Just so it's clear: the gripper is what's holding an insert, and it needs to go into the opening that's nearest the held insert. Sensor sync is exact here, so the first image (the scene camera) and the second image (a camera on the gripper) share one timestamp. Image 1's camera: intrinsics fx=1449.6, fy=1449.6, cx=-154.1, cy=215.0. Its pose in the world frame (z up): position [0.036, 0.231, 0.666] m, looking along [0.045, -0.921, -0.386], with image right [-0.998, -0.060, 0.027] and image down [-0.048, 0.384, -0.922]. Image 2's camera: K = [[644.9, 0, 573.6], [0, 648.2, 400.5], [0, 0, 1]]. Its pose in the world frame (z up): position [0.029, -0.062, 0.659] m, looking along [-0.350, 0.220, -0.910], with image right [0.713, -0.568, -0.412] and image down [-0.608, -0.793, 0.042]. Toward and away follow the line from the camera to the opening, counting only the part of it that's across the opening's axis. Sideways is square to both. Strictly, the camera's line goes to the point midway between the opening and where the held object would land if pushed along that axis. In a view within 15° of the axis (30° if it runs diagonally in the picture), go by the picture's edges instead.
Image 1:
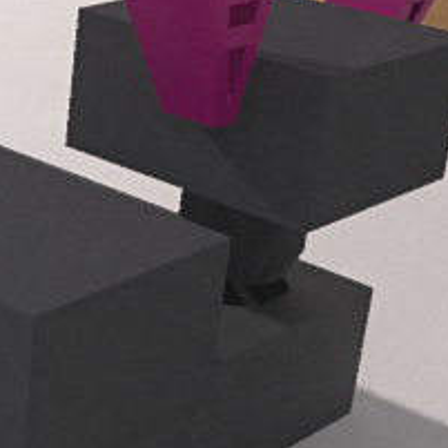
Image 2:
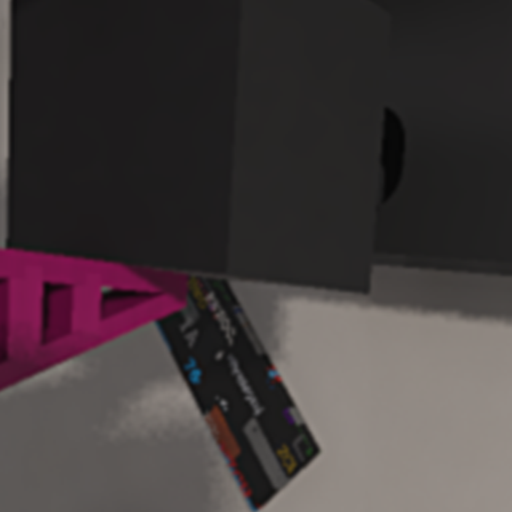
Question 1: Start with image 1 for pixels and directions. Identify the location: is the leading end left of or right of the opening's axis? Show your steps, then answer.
Leading end at (235, 265), opening at (215, 275)
Gap along the axis ≈ 0.2 mm
Pushed straight in, it lands at (235, 266)
Its miss has a component of 18.8 px right
Scale that way ≈ 6.47 px/mm
Offset = 18.8 / 6.47 = 2.9 mm
So: right
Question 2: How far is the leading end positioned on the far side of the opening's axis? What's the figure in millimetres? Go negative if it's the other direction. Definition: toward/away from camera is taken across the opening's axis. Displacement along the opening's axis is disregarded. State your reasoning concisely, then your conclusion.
Image 1: leading end at (235, 265), opening at (215, 275)
Image 2: leading end at (351, 187), opening at (354, 156)
Let g be the gap along the axis, d the offset away from image 1's camera, and s the offset to the right in image 1
s ≈ 2.9 mm
In image 1 it looks 2.0 mm out along the axis: 0.91 g + 0.4 d = 2.0
In image 2 it looks -0.9 mm out along the axis: 0.71 g - 0.53 d + 0.45 s = -0.9
Solving: g = 0.2 mm, d = 4.5 mm
So: +4.5
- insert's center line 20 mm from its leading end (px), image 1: (253, 148)
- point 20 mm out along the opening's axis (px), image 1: (231, 157)
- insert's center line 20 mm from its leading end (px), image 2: (253, 154)
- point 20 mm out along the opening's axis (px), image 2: (257, 115)
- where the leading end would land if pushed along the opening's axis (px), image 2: (352, 187)
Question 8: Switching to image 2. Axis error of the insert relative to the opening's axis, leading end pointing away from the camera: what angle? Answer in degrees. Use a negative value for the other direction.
0
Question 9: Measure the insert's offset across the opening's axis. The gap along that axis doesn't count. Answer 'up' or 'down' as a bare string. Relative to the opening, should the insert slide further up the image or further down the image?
up
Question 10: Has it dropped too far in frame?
Yes
